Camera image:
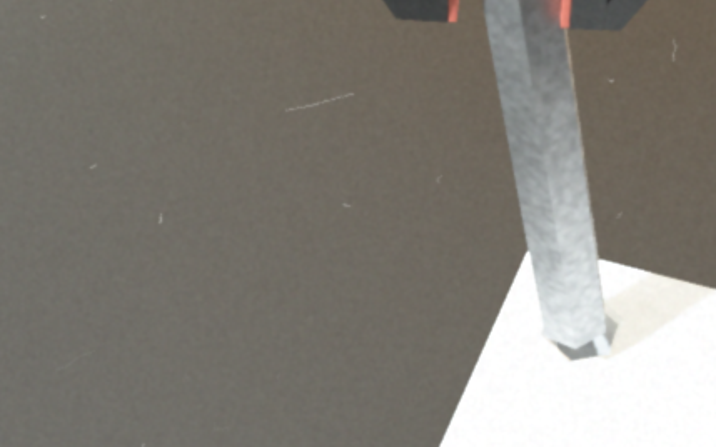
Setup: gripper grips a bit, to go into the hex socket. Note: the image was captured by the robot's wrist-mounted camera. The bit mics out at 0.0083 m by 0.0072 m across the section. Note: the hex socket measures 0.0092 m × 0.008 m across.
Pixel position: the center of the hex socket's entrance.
(582, 327)
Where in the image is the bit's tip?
(575, 322)
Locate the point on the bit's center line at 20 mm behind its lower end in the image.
(555, 197)
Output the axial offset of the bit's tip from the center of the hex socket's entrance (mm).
4.4
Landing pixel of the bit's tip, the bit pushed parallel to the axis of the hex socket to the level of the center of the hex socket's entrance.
(575, 346)
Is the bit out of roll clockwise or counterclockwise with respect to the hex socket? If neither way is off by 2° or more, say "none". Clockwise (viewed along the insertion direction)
counterclockwise
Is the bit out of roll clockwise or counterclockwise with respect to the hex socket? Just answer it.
counterclockwise
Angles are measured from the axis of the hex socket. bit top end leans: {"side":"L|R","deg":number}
{"side":"L","deg":6}
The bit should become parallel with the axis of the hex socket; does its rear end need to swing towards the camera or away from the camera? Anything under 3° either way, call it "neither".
neither
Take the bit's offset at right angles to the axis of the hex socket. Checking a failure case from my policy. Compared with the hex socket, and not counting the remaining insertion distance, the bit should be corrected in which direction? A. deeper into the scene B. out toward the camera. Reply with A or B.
A
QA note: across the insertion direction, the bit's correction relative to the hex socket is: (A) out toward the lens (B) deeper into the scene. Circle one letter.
B
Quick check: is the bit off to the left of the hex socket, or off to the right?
It's off to the left.
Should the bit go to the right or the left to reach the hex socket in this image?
The right
